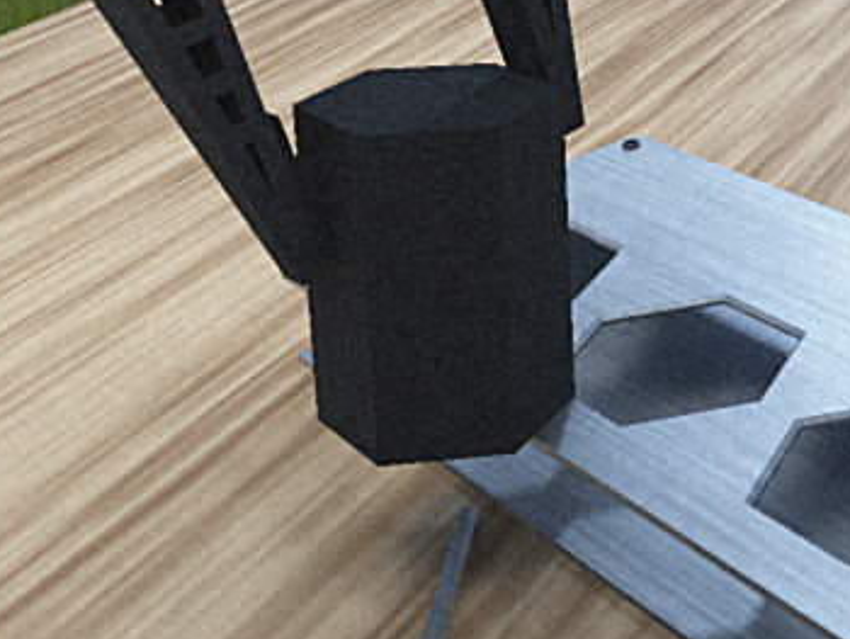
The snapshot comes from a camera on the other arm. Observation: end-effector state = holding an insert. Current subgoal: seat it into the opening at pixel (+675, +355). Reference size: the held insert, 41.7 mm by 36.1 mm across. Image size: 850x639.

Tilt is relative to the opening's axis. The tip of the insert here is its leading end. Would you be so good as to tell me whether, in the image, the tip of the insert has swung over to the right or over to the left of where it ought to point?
It has swung 5.8° over to the left.
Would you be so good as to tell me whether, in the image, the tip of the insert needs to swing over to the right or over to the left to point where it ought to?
It needs to swing 5.8° over to the right.
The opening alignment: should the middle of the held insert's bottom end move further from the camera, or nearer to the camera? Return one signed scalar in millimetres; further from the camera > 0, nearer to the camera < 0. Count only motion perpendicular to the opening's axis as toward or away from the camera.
7.4
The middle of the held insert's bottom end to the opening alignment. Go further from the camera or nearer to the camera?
Further
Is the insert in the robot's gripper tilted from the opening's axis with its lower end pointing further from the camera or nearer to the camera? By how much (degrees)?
2.8° nearer
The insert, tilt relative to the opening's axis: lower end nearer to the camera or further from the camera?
Nearer
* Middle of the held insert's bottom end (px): (448, 407)
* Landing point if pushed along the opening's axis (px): (450, 419)
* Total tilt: 6.4°
